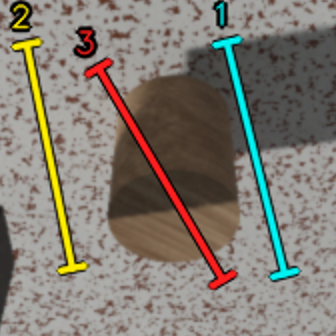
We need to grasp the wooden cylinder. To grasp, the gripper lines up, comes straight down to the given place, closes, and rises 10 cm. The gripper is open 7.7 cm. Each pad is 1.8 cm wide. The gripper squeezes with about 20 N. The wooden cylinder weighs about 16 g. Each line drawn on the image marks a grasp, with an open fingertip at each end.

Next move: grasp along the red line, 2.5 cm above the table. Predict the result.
It's held firmly, and lifts cleanly.
